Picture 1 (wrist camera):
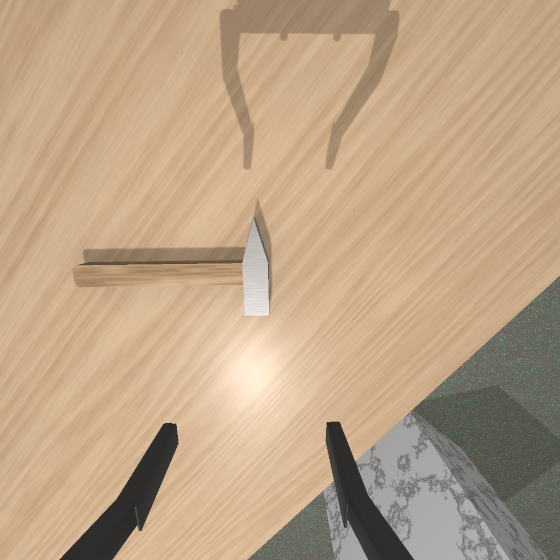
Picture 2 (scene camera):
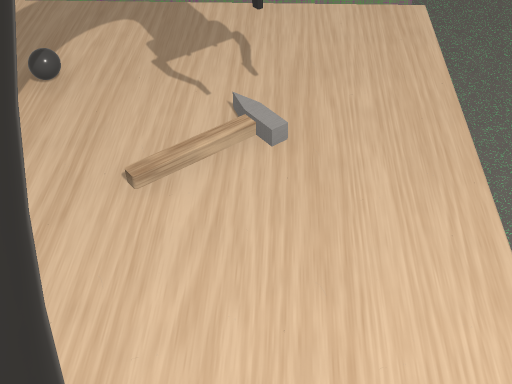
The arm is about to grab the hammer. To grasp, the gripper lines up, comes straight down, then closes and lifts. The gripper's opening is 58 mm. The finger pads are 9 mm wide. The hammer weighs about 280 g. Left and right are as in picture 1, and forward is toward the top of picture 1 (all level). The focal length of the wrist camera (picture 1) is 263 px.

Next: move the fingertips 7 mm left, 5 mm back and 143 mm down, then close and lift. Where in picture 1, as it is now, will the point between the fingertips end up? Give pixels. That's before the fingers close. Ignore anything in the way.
(258, 311)

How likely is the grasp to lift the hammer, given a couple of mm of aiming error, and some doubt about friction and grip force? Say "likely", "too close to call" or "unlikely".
likely

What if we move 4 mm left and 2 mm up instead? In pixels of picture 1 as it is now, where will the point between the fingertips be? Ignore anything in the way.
(240, 436)

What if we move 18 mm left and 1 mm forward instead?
(206, 431)

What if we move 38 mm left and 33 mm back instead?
(164, 497)

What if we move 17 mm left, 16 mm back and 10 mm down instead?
(215, 444)

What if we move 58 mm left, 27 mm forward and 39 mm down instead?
(142, 328)

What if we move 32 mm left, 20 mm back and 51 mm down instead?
(206, 391)

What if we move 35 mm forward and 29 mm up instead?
(238, 409)

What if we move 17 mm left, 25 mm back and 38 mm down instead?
(228, 414)
